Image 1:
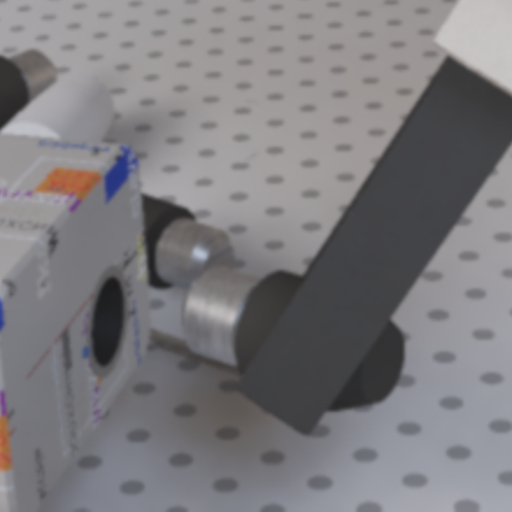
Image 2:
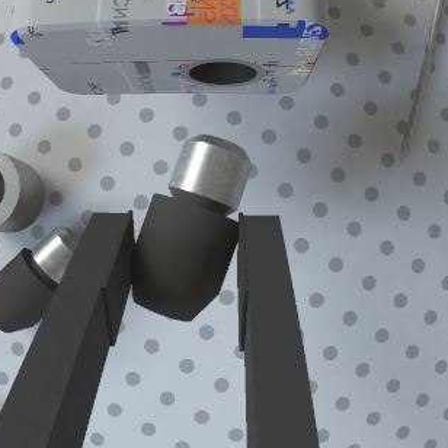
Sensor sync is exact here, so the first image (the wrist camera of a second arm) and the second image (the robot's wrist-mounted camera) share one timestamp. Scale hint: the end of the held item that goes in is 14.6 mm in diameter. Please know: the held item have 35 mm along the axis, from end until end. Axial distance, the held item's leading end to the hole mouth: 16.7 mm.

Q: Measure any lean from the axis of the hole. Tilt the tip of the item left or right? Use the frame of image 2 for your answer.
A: Left

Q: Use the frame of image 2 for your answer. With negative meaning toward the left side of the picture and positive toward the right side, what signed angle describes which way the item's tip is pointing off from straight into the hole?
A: +19°

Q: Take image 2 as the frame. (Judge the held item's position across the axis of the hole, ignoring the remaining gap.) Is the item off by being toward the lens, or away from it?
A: Toward the lens, 4.9 mm.
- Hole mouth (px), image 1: (108, 321)
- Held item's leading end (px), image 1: (200, 307)
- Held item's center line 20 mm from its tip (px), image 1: (301, 338)
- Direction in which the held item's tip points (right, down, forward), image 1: [-0.78, -0.14, 0.62]
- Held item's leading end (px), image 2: (221, 144)
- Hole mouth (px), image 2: (222, 73)
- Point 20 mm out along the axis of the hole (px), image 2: (222, 164)
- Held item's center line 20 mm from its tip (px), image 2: (188, 238)
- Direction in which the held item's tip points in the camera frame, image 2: [0.34, -0.94, 0.09]
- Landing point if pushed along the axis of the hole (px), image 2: (222, 65)
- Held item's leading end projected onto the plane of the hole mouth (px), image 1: (105, 295)
